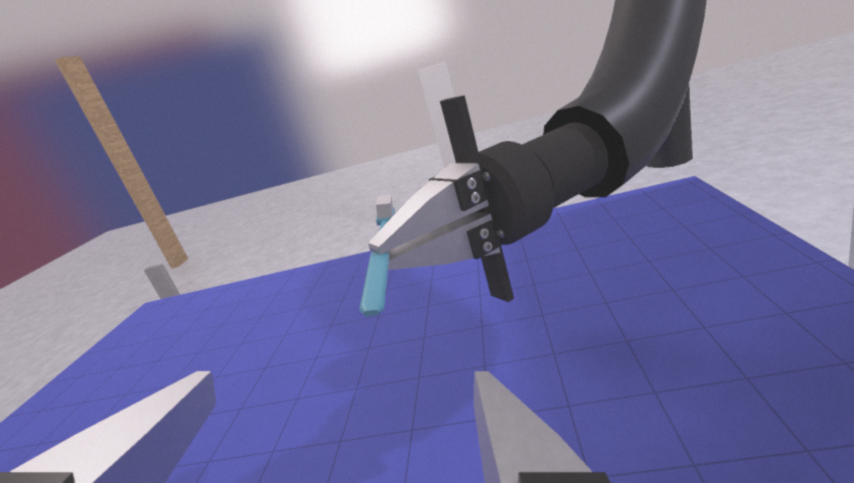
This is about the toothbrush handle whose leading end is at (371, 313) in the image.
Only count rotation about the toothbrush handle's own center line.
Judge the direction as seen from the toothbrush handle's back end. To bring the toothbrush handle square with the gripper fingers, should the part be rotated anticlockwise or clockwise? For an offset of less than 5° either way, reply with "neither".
Clockwise
